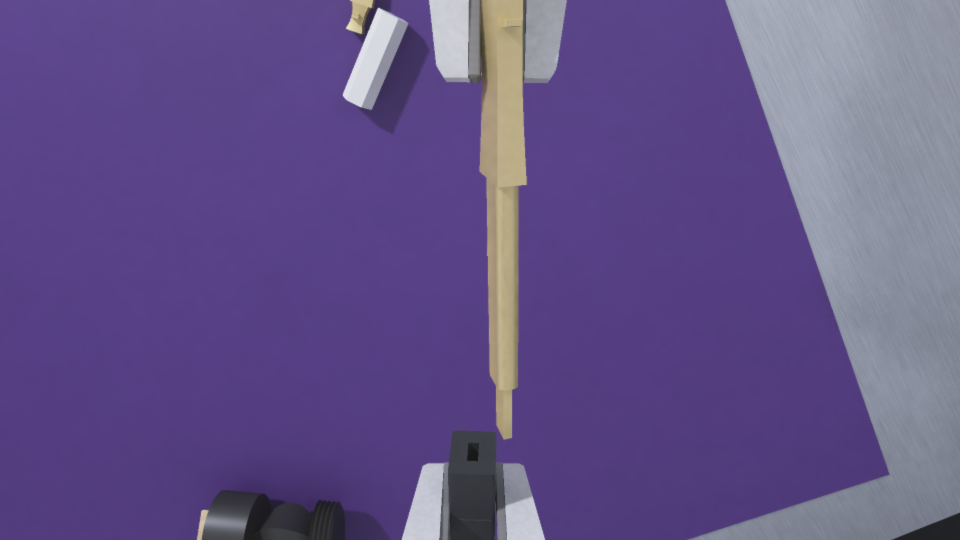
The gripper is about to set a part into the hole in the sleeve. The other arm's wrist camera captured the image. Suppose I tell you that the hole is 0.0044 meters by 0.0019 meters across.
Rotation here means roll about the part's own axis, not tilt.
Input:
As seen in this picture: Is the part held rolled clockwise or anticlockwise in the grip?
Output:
Anticlockwise
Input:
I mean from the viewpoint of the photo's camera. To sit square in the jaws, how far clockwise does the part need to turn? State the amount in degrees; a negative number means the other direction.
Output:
18
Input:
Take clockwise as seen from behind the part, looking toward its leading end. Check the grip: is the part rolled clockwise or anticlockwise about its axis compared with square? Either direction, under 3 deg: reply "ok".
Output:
Anticlockwise
